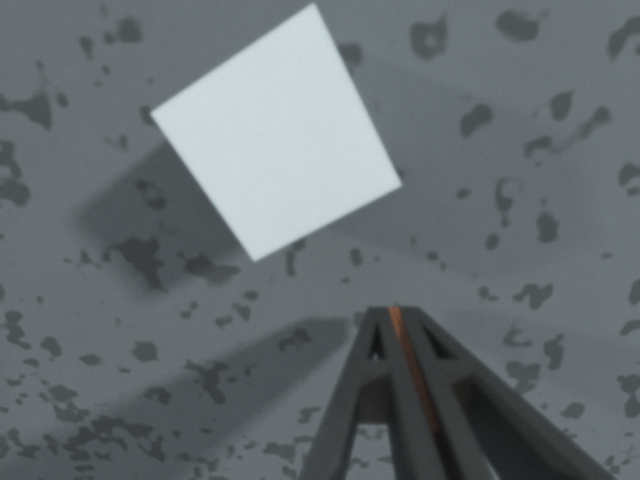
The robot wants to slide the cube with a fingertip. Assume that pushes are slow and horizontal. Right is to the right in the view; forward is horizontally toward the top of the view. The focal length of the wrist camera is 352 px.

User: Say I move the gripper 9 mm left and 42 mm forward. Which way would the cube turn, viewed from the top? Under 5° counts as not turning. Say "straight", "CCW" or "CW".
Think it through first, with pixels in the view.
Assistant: The push goes from (392, 320) to (364, 155).
In the view, it goes mostly up.
The center of mass is at (289, 138).
The push's line passes right of the center of mass.
Pushing up, right of the center of mass, turns it counterclockwise.
Answer: CCW

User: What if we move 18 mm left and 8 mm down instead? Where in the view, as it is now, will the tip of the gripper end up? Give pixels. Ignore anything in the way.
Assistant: (322, 303)
